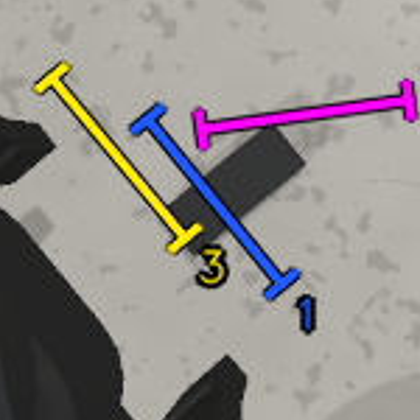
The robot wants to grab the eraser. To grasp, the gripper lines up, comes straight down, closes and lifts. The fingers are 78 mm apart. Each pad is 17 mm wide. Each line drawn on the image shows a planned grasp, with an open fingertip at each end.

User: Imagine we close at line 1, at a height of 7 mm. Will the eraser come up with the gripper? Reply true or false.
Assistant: true
